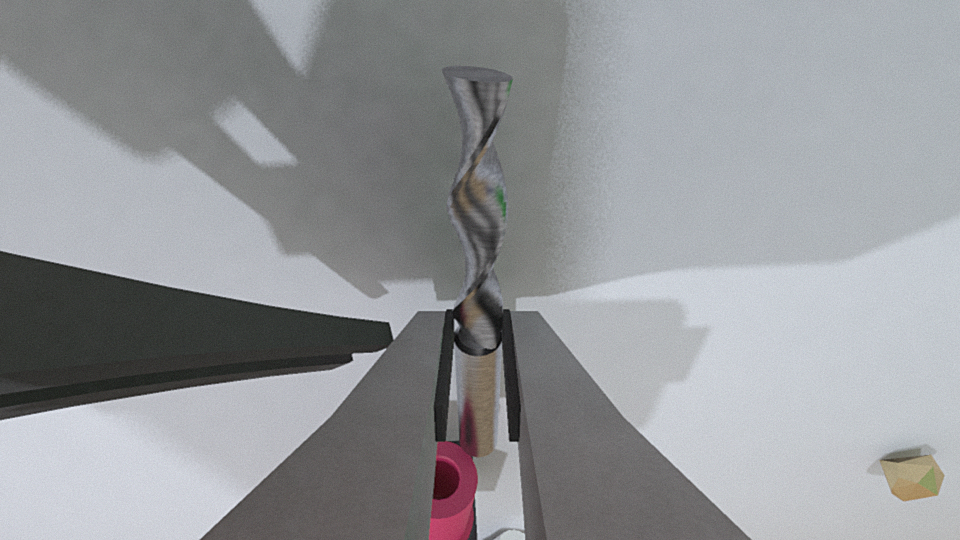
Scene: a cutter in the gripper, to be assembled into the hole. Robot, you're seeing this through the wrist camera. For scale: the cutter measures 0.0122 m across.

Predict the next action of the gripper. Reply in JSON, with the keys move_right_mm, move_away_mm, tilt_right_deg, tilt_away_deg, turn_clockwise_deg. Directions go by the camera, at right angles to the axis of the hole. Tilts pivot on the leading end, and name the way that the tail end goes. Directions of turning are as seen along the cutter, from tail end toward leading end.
{"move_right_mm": -9.9, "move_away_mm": -13.1, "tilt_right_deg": 7, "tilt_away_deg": -1, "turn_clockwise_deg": 0}

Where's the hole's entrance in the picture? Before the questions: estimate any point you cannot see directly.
[438, 477]

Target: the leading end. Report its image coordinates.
[478, 441]

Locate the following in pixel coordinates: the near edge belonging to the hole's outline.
[434, 498]

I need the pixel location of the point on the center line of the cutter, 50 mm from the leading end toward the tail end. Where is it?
[477, 342]

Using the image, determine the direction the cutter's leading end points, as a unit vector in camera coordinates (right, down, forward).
[0.00, 0.73, 0.69]

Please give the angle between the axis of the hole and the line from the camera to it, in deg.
23°

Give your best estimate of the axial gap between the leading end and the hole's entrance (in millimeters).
2.5 mm

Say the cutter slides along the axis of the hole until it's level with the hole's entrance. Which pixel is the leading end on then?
[477, 444]

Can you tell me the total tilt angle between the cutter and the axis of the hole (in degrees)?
7°
